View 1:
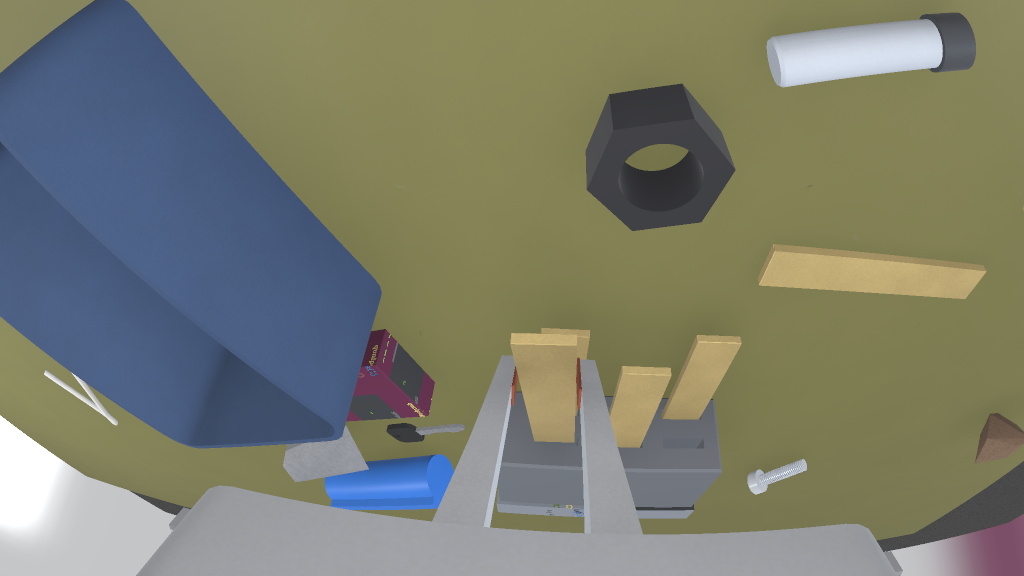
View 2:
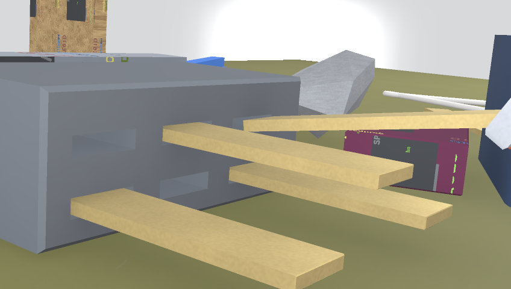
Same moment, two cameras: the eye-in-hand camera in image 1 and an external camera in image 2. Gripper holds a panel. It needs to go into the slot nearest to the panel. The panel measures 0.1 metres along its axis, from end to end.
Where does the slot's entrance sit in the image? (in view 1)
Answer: (556, 439)

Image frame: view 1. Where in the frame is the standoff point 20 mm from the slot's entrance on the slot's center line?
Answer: (558, 419)

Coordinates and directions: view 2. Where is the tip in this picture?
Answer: (259, 123)

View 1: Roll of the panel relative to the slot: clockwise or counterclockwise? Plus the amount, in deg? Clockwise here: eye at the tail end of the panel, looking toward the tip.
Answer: 0°

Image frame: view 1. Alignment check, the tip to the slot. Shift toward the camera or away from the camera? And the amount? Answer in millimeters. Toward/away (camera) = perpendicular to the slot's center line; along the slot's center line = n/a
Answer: away, 0.5 mm

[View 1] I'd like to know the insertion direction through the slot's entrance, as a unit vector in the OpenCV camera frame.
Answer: [0.03, 0.64, 0.77]

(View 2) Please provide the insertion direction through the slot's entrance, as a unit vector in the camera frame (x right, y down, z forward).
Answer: [-0.79, -0.17, 0.58]

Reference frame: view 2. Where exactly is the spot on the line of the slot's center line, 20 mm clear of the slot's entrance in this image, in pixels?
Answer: (309, 135)

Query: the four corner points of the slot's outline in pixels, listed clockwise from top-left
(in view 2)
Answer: (233, 118), (271, 114), (270, 130), (231, 135)

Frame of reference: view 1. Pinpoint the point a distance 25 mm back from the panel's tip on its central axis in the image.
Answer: (552, 422)

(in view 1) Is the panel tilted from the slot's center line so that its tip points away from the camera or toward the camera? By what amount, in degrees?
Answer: away, 10°

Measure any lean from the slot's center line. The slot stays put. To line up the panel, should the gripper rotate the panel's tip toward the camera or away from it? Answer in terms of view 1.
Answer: Rotate the tip 10° toward the camera.

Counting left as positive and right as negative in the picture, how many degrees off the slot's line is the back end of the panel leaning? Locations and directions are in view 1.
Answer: 3°

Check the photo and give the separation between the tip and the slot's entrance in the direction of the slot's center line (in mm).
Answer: 1.9 mm

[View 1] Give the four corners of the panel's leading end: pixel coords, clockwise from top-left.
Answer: (534, 434), (574, 435), (574, 442), (534, 441)

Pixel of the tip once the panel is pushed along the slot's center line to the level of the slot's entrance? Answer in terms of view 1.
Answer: (554, 440)

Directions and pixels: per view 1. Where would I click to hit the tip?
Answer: (554, 438)

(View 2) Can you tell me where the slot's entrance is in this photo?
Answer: (252, 124)

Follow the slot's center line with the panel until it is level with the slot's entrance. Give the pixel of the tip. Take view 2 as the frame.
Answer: (254, 122)

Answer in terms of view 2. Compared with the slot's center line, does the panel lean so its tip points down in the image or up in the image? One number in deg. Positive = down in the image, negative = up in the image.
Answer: 10
